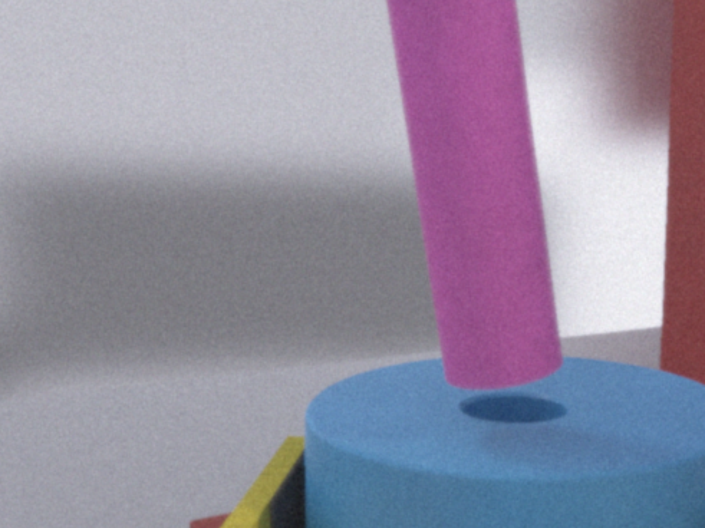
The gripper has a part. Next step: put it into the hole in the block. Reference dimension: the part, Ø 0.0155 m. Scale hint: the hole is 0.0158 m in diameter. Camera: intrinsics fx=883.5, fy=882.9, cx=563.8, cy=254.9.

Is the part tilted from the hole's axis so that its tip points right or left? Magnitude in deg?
Right, 9 degrees
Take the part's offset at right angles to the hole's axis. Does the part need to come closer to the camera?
No.
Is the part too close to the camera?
Yes.
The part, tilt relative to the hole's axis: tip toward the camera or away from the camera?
Away
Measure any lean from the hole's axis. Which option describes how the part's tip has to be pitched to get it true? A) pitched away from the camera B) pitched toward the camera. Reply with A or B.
B
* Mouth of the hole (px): [515, 406]
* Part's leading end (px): [504, 368]
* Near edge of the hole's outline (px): [515, 422]
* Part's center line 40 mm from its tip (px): [460, 59]
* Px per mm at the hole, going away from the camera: 1.9
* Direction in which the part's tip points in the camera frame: [0.12, 0.97, 0.19]
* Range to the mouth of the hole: 13.4 cm
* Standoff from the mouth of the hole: 9.4 mm
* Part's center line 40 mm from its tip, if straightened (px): [511, 59]
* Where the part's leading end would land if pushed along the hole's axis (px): [502, 437]
